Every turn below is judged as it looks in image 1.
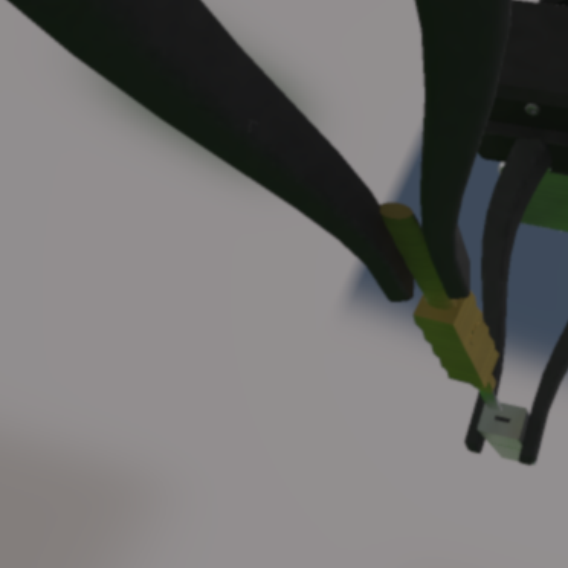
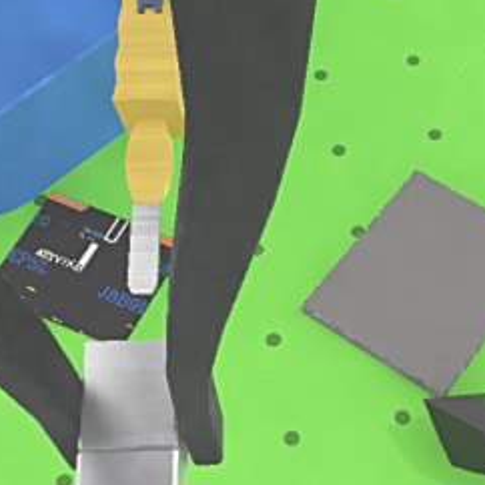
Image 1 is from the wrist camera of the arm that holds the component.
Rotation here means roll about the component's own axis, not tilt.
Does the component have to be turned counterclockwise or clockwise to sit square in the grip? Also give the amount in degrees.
20.9 degrees counterclockwise
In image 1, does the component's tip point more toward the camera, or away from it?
away
